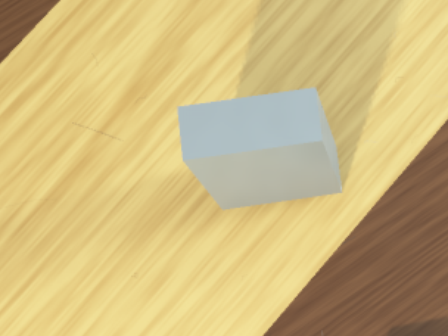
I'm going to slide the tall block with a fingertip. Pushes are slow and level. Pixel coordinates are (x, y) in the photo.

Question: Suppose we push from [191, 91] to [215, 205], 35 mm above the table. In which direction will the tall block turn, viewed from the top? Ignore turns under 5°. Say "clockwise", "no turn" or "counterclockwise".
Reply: counterclockwise
